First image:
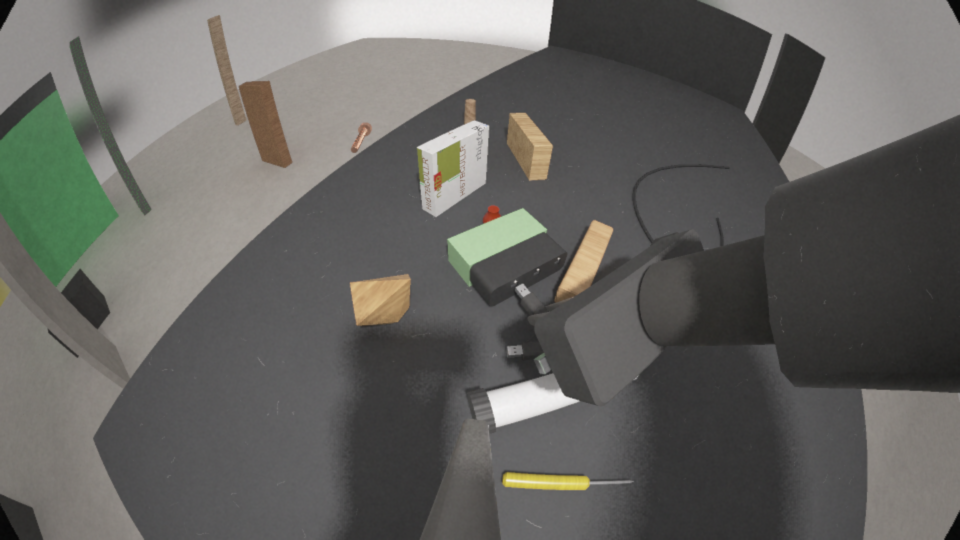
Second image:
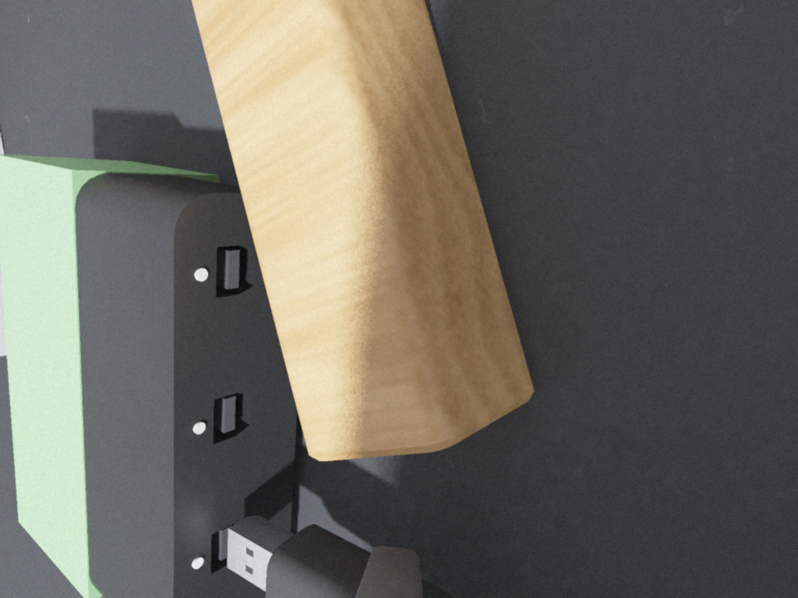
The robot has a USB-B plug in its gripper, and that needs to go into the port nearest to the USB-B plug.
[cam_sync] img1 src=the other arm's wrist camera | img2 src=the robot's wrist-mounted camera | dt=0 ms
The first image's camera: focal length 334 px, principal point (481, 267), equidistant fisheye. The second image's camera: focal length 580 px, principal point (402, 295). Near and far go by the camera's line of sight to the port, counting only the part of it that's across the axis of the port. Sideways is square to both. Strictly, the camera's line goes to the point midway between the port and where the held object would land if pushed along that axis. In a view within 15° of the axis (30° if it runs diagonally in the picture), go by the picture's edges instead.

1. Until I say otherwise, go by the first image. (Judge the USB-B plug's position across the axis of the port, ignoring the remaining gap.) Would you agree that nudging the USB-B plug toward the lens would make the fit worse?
No
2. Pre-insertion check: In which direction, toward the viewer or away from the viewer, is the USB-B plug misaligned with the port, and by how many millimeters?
Away from the viewer, 2.1 mm
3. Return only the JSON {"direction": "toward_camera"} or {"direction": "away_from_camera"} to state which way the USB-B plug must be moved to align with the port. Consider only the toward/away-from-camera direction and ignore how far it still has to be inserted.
{"direction": "toward_camera"}
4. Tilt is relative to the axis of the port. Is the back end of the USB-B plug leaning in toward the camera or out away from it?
away
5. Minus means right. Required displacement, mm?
1.8 mm
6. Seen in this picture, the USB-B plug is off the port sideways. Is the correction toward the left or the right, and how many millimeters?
Toward the left, 1.8 mm
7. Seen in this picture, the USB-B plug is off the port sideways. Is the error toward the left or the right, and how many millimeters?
Toward the right, 1.8 mm
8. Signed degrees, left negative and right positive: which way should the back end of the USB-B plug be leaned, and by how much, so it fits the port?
+3.0°
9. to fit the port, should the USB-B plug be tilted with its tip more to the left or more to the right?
left
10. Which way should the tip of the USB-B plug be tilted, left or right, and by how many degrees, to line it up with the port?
Left, 3.0 degrees
